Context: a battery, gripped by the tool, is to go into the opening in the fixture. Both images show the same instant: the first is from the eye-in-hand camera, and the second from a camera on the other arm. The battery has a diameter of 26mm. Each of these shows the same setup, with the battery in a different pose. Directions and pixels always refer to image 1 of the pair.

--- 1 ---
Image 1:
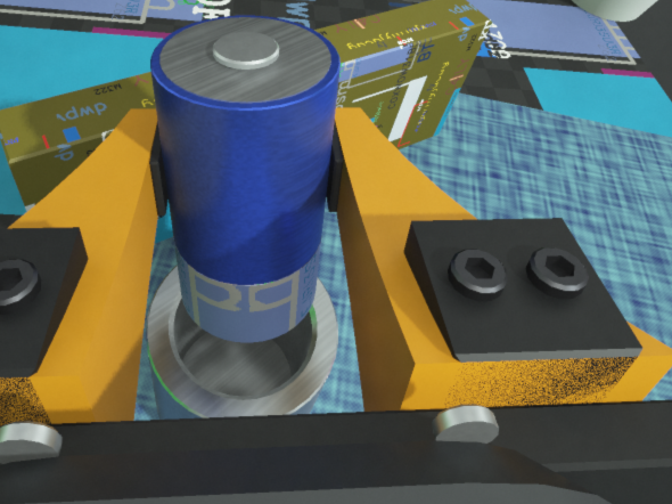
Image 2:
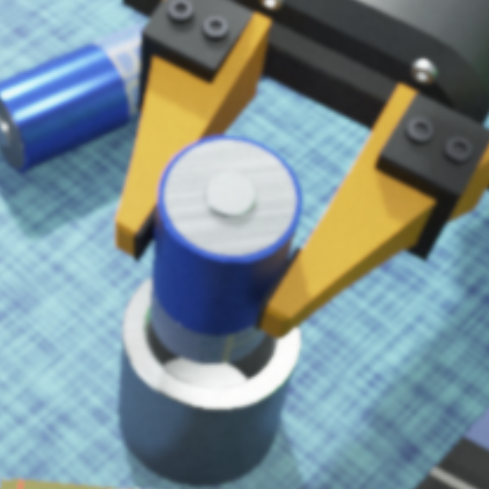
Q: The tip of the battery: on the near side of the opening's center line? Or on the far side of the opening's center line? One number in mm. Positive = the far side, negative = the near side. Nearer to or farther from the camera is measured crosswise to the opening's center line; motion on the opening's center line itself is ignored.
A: 2.7
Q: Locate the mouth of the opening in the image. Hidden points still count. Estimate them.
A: (244, 322)
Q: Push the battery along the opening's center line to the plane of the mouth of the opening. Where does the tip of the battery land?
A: (244, 310)
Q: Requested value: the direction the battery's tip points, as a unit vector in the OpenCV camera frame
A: [-0.03, 0.78, 0.63]

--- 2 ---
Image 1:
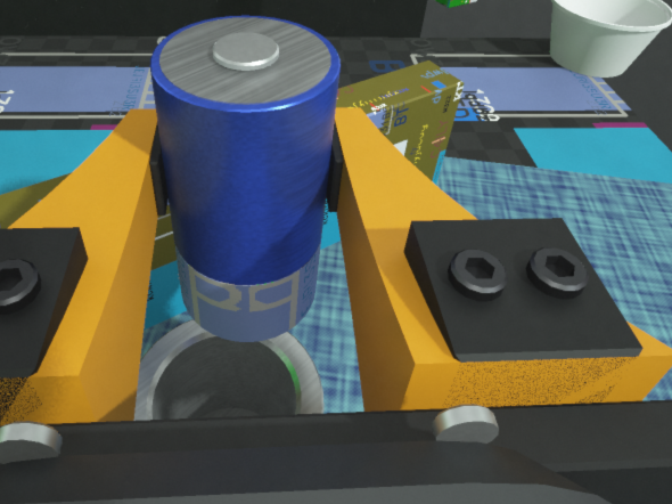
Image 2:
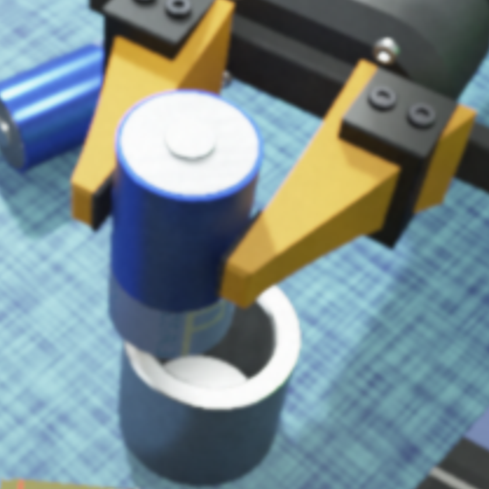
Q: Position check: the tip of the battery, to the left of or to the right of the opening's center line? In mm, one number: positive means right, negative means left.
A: 5.6
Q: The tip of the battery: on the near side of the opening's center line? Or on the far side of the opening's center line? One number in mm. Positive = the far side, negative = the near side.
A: 11.9
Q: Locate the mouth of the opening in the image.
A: (224, 395)
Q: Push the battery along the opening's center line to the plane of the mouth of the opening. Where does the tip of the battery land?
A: (249, 340)
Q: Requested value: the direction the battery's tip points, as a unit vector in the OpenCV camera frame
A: [-0.03, 0.77, 0.63]

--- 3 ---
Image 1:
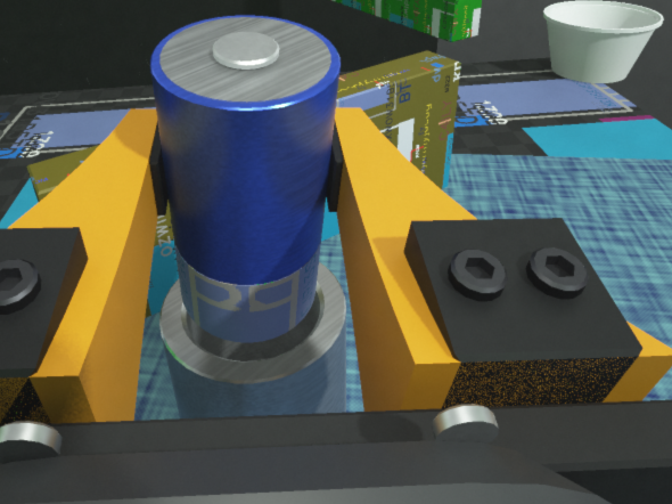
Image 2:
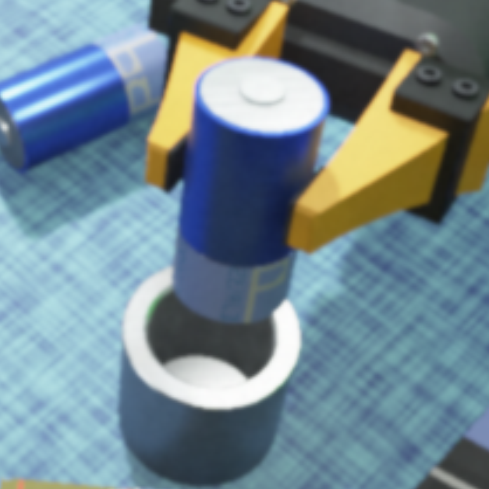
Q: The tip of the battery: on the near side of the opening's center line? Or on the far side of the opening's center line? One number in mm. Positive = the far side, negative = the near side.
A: -6.2
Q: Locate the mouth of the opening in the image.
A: (252, 303)
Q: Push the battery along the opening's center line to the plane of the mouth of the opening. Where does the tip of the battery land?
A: (253, 325)
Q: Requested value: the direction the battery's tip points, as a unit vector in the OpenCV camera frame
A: [-0.03, 0.78, 0.63]
